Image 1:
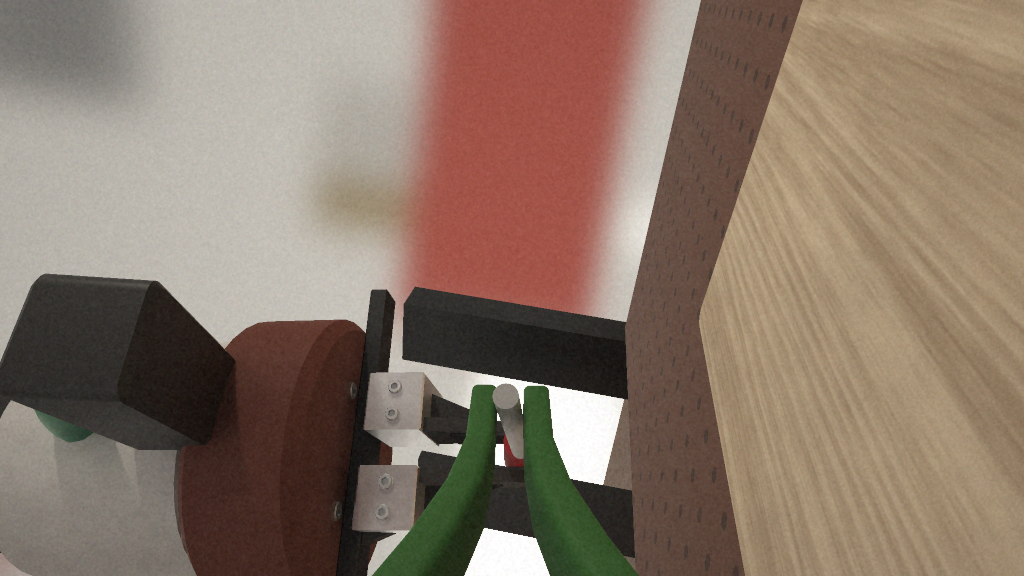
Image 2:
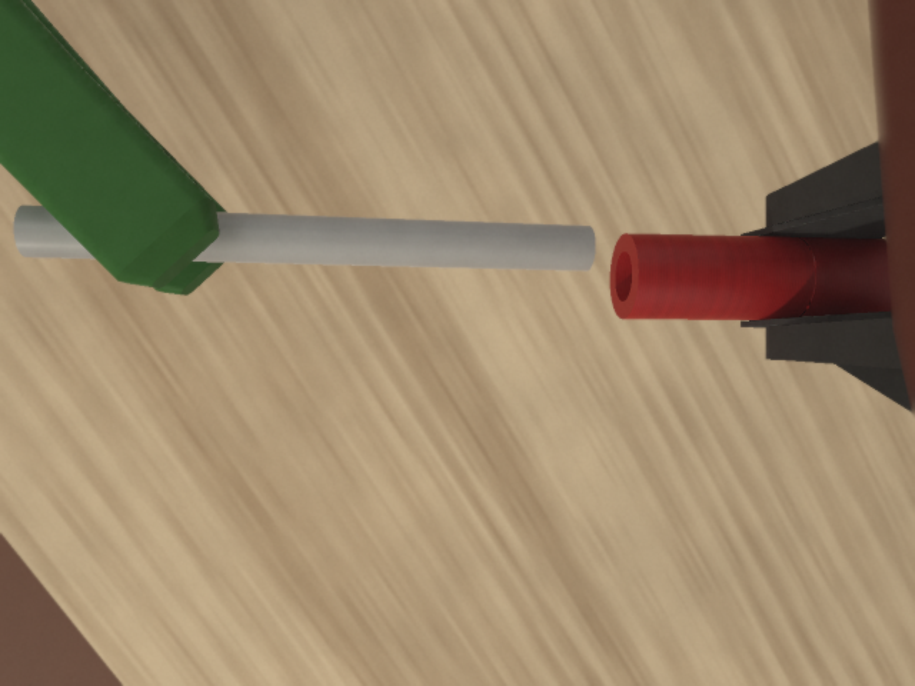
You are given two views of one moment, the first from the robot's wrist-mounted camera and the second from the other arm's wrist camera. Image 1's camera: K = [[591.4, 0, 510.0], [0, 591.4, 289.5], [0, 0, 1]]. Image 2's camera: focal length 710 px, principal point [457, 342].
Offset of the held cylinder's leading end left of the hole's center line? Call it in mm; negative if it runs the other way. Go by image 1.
0
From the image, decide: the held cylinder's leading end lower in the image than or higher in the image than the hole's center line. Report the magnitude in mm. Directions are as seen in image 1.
Lower, 3 mm
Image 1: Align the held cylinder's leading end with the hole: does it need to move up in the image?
Yes
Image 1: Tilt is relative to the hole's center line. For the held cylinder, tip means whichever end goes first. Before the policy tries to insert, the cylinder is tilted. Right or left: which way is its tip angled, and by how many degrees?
Right, 4 degrees
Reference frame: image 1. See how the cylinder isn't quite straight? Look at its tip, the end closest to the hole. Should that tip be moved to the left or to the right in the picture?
Left
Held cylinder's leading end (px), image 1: [520, 449]
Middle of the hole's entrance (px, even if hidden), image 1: [520, 441]
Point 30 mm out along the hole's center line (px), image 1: [522, 415]
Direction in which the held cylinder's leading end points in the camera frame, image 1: [0.06, 0.42, 0.90]
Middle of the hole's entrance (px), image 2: [623, 276]
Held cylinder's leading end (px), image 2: [587, 248]
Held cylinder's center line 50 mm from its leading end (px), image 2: [64, 232]
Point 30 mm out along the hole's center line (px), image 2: [330, 272]
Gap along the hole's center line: 4 mm
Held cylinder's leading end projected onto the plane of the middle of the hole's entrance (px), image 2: [623, 249]
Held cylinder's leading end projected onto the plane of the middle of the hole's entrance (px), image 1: [520, 452]
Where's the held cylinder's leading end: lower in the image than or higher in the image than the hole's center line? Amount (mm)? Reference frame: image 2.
Higher, 3 mm
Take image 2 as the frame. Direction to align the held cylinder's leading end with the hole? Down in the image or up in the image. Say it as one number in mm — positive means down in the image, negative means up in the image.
3
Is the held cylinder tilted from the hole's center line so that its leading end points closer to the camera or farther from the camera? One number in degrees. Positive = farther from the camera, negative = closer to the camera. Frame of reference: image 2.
4
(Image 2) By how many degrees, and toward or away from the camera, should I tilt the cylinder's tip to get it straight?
4 degrees, toward the camera.
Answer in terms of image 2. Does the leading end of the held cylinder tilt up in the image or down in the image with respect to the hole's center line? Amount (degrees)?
Down, 1°
